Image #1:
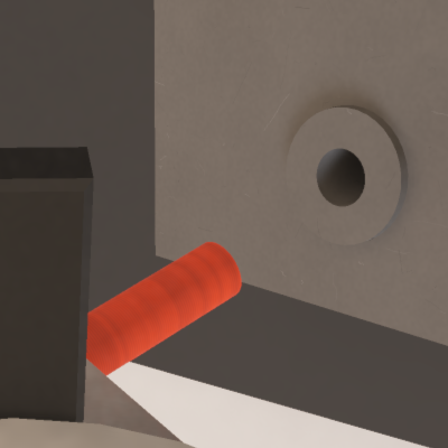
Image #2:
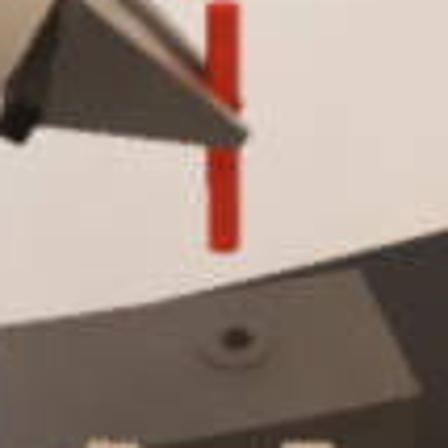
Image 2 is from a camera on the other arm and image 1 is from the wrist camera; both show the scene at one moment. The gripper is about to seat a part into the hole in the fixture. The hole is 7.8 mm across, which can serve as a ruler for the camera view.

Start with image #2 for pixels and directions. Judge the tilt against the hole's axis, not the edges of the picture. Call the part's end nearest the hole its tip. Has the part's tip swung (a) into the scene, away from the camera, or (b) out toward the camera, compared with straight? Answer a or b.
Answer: b
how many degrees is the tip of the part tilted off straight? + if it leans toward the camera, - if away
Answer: +14°
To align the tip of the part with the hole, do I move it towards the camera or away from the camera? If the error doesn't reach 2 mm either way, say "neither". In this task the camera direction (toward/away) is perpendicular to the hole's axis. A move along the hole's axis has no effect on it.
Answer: Towards
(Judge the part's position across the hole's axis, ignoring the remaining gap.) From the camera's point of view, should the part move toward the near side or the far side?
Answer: Toward the near side.
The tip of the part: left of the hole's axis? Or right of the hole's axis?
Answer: Left
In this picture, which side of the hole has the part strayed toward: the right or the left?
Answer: It has strayed toward the left.
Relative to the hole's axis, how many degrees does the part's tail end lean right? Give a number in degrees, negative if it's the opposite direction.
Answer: 2
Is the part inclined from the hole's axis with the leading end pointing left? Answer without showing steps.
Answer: Yes
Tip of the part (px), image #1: (219, 269)
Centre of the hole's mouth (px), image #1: (340, 177)
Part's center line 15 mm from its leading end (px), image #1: (127, 325)
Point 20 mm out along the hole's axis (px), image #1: (238, 211)
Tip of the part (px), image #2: (223, 247)
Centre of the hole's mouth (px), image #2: (236, 339)
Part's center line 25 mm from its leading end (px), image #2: (223, 144)
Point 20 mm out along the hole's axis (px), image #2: (234, 277)
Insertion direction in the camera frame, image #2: [0.03, 0.84, 0.55]
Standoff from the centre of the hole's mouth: 24 mm
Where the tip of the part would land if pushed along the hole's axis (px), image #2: (226, 322)
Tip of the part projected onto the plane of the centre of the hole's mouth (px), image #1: (342, 224)
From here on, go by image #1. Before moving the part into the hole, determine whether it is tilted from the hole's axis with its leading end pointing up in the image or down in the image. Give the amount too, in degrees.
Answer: 10° up
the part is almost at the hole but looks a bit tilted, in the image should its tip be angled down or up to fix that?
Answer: its tip should be angled down.
